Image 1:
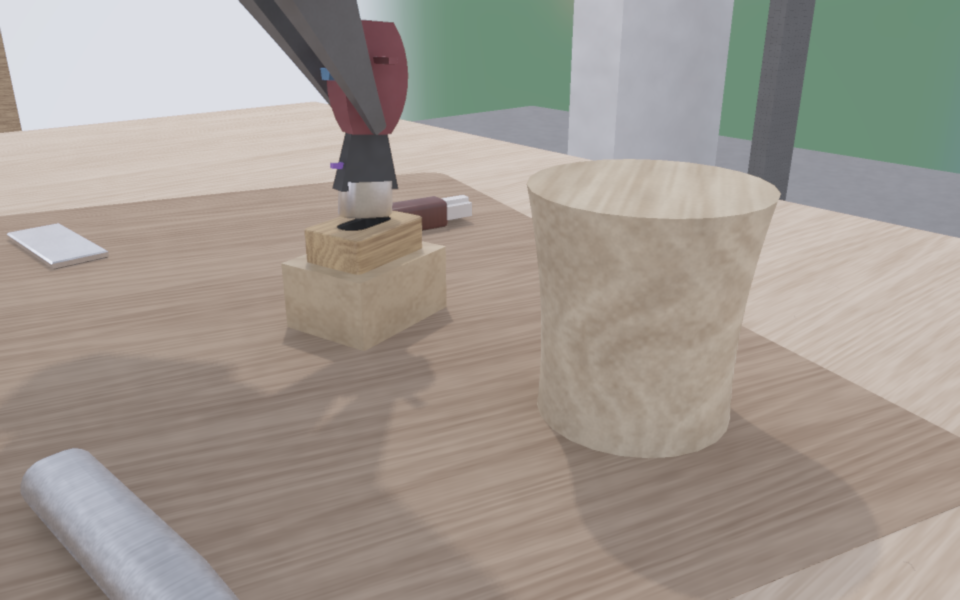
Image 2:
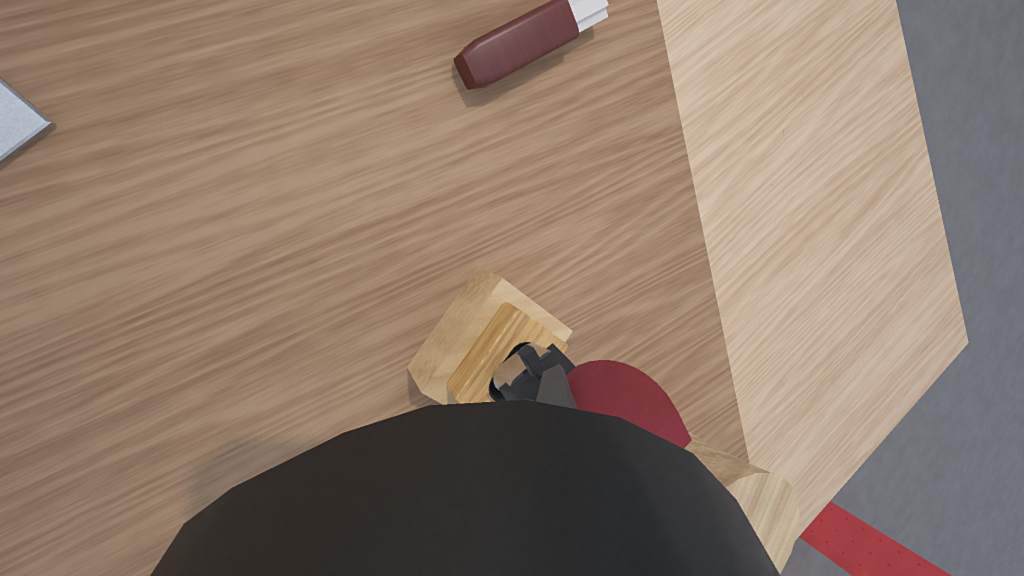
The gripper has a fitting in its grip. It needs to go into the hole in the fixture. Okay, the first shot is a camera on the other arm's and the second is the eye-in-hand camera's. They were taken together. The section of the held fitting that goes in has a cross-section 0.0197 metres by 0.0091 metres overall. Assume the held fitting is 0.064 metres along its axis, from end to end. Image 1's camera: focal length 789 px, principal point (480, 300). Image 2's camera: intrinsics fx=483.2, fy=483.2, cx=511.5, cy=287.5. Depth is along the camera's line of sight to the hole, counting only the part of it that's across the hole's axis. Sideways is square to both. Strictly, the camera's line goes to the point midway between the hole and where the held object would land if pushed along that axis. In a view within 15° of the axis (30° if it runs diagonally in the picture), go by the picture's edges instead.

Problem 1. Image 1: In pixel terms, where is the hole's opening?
(364, 222)
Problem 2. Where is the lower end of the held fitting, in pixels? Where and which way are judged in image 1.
(365, 215)
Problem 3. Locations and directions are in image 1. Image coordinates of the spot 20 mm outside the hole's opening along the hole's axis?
(361, 164)
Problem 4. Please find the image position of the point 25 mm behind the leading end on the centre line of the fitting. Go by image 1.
(366, 142)
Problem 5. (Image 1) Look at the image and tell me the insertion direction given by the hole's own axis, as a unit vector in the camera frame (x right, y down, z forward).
[0.00, 0.93, 0.37]
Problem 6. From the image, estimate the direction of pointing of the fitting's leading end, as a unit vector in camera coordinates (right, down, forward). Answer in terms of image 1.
[-0.06, 0.96, 0.29]
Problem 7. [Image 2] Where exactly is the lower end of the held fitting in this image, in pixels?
(517, 366)
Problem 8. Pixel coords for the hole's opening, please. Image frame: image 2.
(514, 372)
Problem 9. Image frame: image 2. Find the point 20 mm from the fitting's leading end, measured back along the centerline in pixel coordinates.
(550, 384)
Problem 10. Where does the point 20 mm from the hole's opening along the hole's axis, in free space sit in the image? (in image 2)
(542, 397)
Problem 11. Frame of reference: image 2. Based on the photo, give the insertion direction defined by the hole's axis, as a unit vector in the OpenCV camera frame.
[-0.39, -0.21, 0.89]
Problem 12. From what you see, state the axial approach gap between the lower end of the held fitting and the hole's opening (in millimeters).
1.8 mm
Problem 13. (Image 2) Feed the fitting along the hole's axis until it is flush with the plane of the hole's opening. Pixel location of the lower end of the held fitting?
(515, 364)
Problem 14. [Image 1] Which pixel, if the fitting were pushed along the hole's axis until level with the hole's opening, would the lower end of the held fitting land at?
(365, 220)
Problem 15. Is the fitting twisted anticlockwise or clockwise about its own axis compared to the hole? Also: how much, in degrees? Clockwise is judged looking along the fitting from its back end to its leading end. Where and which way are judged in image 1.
clockwise, 22°
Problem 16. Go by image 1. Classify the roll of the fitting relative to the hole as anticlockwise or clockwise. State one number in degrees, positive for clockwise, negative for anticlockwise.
22
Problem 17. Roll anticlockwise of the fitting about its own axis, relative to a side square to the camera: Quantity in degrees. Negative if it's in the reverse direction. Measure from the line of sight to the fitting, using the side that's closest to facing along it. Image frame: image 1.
27
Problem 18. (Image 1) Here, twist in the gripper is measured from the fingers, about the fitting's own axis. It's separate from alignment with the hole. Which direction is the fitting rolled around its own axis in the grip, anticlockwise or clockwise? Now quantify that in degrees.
clockwise, 5°
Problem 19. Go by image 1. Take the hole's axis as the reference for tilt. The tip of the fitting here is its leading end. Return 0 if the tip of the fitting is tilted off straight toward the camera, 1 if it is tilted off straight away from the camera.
0
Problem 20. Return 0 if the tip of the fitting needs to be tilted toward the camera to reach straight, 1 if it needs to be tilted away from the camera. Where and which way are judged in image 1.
1
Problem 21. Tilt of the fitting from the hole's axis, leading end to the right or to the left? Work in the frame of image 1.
left
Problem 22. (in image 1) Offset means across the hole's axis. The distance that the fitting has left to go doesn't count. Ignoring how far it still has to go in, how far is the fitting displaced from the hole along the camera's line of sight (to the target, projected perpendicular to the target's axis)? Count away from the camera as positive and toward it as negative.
+2.8 mm
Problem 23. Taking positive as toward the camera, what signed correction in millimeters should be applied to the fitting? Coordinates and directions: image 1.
+2.8 mm
